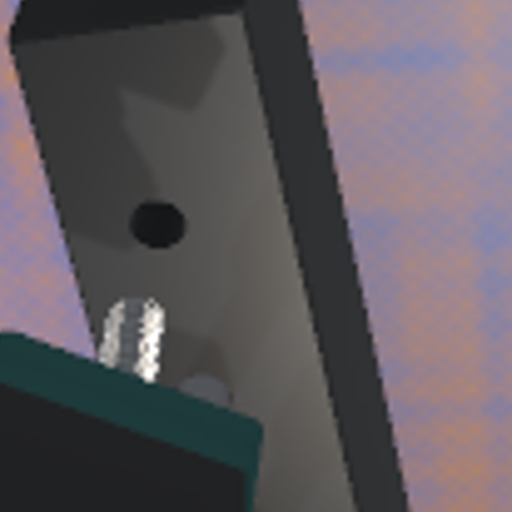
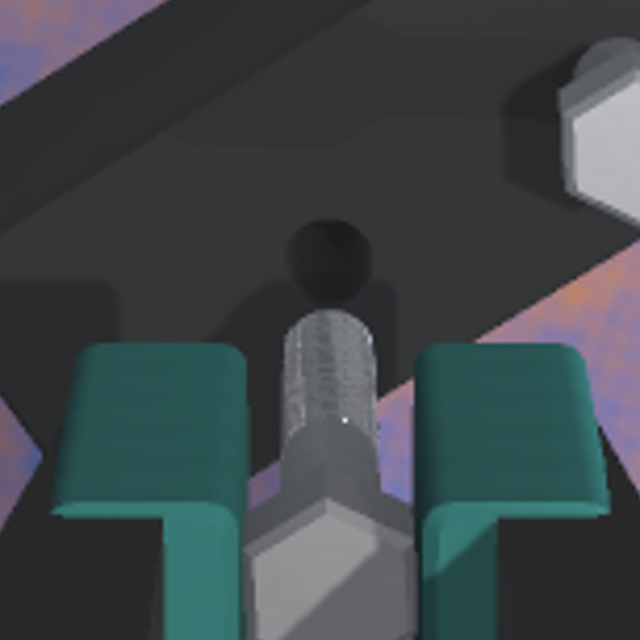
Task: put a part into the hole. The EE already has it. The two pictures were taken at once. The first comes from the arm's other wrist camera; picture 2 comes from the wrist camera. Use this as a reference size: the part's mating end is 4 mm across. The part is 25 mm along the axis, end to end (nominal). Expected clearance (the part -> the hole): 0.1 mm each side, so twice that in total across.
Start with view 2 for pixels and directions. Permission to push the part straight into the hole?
Yes. It's lined up and straight, so push it straight in.
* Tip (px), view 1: [136, 319]
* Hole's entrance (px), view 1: [157, 224]
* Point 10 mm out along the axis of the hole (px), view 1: [139, 309]
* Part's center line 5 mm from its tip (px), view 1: [127, 367]
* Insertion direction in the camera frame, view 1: [0.01, -0.42, 0.91]
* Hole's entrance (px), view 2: [328, 261]
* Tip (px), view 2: [329, 351]
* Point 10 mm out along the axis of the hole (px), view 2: [328, 341]
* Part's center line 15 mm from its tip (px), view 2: [330, 486]
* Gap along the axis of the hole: 11 mm
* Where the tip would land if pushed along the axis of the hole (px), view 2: [329, 262]
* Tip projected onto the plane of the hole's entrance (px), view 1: [157, 225]
